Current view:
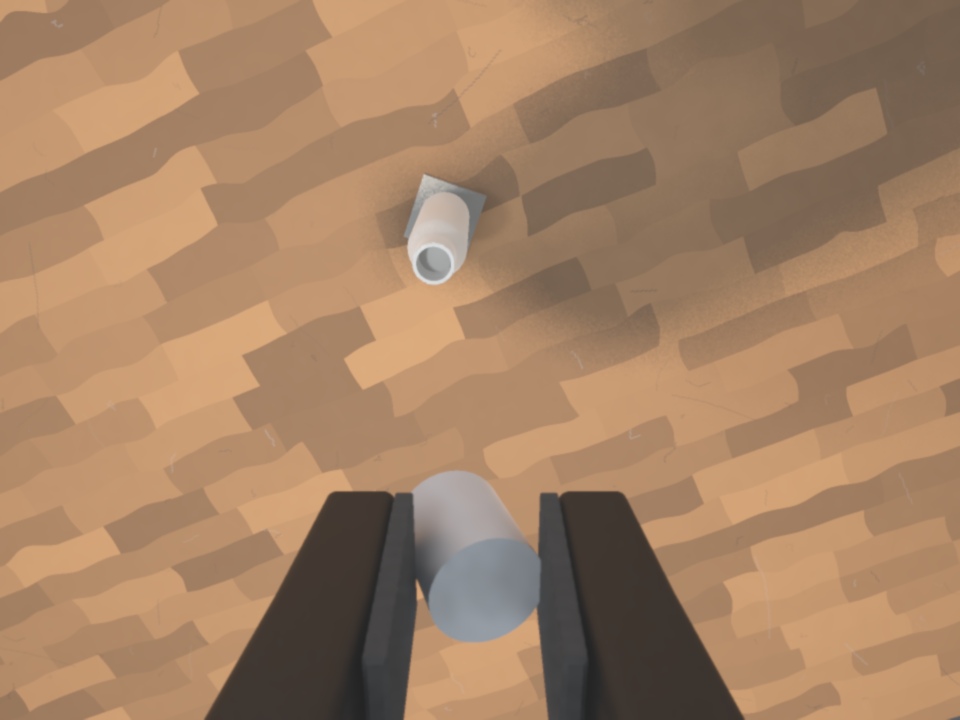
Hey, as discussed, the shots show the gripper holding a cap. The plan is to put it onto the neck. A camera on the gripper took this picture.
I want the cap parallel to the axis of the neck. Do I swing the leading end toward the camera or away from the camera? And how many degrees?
Toward, 4°

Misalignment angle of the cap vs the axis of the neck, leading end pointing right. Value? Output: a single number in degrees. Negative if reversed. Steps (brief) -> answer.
Leading end at x=448, y=516
10 mm back along its center line: x=467, y=552
If it were straight, that would be at x=446, y=556
The difference has a component of 21.2 px right
At about 7.11 px/mm, that's 21.2 / 7.11 = 3.0 mm
Its rear end leans asin(3.0 / 10) = 17° that way, so its leading end points left
So: -17

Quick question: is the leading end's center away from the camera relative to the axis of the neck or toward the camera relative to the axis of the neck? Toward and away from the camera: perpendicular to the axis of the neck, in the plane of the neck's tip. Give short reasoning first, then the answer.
Leading end at x=448, y=516, neck at x=433, y=264
Gap along the axis ≈ 90.7 mm
Pushed straight on, it lands at x=462, y=326
Its miss has a component of 58.0 px away from the camera
Scale that way ≈ 3.71 px/mm
Offset = 58.0 / 3.71 = 15.6 mm
So: Away
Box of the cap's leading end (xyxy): [397, 469, 498, 561]
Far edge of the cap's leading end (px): x=442, y=561
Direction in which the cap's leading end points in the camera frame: [-0.30, -0.33, 0.90]
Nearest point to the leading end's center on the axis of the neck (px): x=397, y=416
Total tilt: 18°
